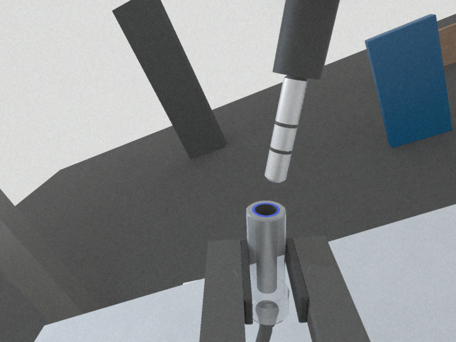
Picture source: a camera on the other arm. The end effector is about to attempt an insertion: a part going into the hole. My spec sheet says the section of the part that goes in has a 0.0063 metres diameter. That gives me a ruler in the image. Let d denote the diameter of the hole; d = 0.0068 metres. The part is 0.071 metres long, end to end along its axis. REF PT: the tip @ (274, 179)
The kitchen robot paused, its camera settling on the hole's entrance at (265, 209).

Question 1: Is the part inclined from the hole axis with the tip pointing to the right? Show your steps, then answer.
Tip at (274, 179)
30 mm back along its center line: (296, 75)
If it were straight, that would be at (274, 75)
The difference has a component of 22.2 px to the right
At about 3.89 px/mm, that's 22.2 / 3.89 = 5.7 mm
Its tail end leans asin(5.7 / 30) = 11° that way, so its tip points to the left
=> no
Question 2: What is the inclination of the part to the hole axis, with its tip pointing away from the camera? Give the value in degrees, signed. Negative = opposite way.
-4
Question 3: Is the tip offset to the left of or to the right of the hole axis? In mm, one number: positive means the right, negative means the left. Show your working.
Tip at (274, 179), hole at (265, 209)
Gap along the axis ≈ 9.0 mm
Pushed straight in, it lands at (274, 206)
Its miss has a component of 8.7 px to the right
Scale that way ≈ 3.31 px/mm
Offset = 8.7 / 3.31 = 2.6 mm
=> 2.6
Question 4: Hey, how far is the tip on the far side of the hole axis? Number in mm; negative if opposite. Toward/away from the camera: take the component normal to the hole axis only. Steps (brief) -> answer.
Tip at (274, 179), hole at (265, 209)
Gap along the axis ≈ 9.0 mm
Pushed straight in, it lands at (274, 206)
Its miss has a component of 3.7 px further from the camera
Scale that way ≈ 1.67 px/mm
Offset = 3.7 / 1.67 = 2.2 mm
=> 2.2
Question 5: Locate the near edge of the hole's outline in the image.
(265, 215)
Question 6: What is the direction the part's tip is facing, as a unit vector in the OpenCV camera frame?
[-0.14, 0.93, 0.34]
